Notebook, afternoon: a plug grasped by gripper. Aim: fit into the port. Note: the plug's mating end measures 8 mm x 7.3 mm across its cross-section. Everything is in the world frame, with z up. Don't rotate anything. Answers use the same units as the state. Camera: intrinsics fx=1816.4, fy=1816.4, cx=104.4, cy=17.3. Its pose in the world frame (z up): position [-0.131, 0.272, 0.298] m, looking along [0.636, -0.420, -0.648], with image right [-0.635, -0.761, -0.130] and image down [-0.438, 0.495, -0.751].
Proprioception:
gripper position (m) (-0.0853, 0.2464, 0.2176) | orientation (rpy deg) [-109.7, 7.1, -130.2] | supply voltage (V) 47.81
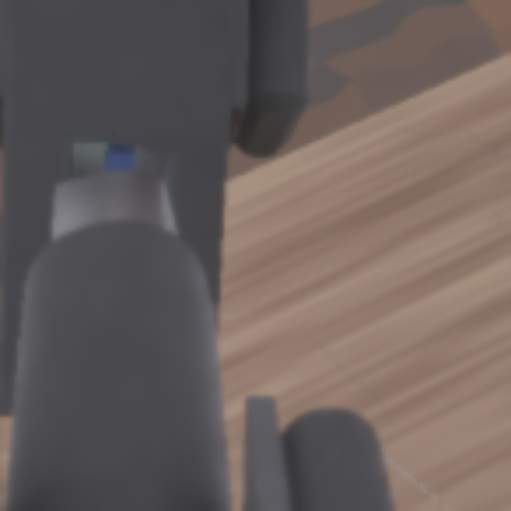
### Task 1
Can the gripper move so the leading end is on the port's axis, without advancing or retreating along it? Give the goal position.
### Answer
(-0.0859, 0.2475, 0.2155)
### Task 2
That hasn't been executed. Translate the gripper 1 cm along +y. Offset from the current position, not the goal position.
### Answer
(0.0000, 0.0100, 0.0000)
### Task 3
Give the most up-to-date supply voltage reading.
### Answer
47.81 V
